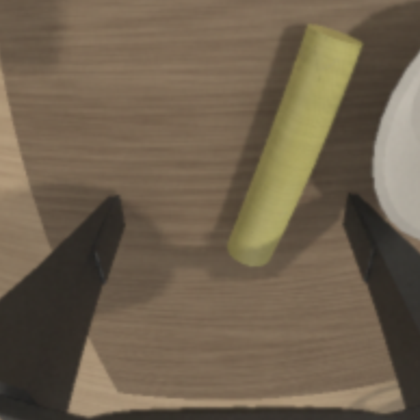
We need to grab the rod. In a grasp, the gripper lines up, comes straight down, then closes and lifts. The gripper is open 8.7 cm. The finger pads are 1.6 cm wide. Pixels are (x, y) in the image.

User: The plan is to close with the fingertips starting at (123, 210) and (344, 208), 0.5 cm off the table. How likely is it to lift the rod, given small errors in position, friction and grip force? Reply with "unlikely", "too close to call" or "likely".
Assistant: likely
